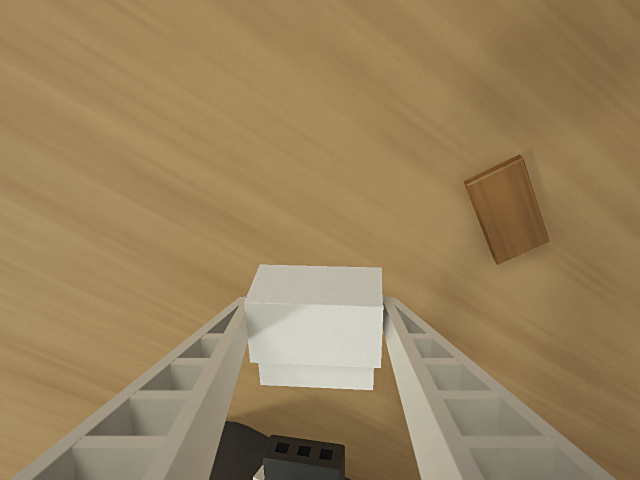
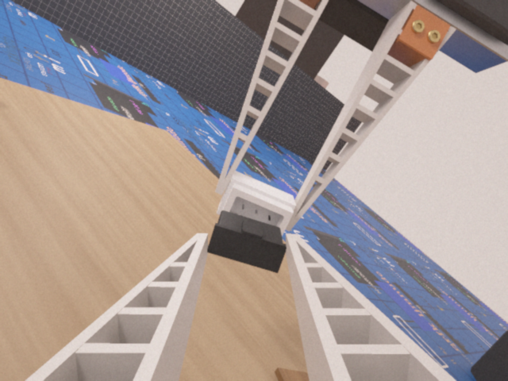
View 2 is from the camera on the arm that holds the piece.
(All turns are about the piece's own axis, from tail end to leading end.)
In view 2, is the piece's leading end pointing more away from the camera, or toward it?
away
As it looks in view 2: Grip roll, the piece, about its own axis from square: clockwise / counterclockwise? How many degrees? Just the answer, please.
clockwise, 17°
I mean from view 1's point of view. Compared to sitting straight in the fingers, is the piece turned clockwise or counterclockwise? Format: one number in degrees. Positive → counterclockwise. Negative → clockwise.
17
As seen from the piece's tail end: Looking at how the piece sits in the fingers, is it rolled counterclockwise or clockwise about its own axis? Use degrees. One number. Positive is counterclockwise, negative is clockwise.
-17
